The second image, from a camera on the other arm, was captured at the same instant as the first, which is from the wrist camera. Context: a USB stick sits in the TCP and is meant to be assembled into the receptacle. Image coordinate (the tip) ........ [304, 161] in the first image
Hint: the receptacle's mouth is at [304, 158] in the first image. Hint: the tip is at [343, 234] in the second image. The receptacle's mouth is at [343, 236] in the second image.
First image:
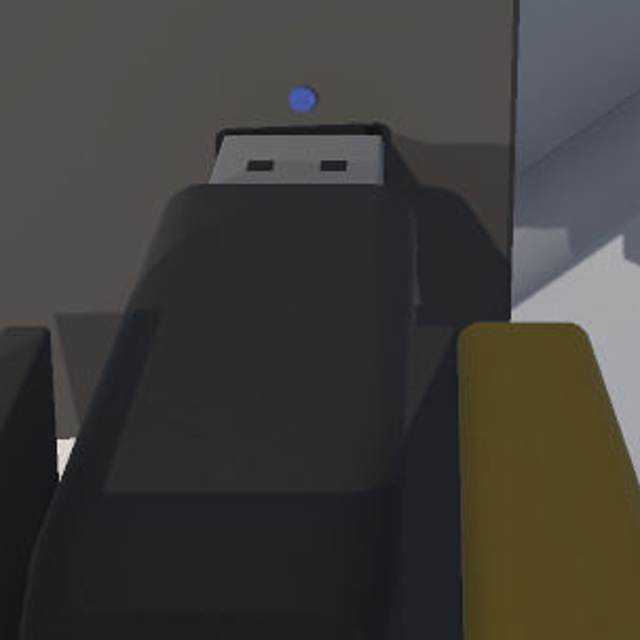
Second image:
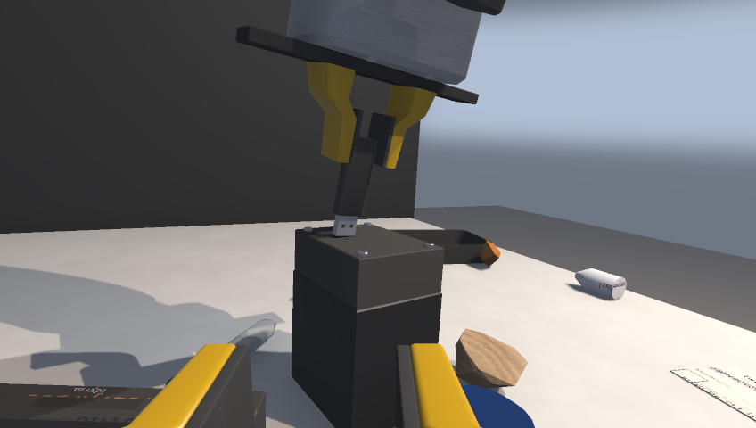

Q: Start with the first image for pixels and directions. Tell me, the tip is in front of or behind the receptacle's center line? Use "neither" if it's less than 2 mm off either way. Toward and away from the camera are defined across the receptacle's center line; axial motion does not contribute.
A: neither
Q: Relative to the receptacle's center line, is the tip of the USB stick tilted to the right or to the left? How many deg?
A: 4.9 degrees right
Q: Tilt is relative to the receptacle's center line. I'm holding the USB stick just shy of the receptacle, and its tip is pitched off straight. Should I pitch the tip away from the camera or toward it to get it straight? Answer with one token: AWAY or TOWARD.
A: TOWARD
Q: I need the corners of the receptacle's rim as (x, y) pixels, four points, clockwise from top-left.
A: [218, 132], [386, 125], [387, 184], [221, 191]
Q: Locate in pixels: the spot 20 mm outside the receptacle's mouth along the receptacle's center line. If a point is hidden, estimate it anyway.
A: [304, 330]
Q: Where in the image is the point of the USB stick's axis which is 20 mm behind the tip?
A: [277, 294]
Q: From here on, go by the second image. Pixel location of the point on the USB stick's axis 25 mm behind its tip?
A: [352, 190]
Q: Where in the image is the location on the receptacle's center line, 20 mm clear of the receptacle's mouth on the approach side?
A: [344, 200]
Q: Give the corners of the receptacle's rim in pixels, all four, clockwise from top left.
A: [330, 236], [350, 234], [355, 236], [335, 238]
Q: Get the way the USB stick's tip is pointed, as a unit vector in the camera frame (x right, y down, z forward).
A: [-0.21, 0.95, 0.24]
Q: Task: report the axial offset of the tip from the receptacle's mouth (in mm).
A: 1
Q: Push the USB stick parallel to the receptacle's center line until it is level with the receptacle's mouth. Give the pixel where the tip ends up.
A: [343, 236]
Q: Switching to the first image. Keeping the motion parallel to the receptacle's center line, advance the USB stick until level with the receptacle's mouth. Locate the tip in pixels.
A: [304, 154]
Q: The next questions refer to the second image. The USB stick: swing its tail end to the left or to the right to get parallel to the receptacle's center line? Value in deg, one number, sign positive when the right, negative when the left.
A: -8.6
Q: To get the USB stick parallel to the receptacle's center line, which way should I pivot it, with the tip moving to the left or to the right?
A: right
